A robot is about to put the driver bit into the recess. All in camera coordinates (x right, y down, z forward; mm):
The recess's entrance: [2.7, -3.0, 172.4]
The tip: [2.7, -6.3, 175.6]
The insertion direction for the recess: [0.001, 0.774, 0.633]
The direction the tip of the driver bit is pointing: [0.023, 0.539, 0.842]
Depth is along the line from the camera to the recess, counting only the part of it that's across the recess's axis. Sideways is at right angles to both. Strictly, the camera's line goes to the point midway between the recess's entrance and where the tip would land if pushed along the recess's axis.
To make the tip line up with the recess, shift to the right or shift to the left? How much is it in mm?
Right, 0.2 mm

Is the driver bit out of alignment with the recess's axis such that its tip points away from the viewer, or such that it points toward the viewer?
Away

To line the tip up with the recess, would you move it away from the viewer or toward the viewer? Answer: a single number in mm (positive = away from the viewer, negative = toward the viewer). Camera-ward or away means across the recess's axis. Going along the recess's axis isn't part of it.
-4.5

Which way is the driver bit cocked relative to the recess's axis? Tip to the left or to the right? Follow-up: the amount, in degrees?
Right, 1 deg
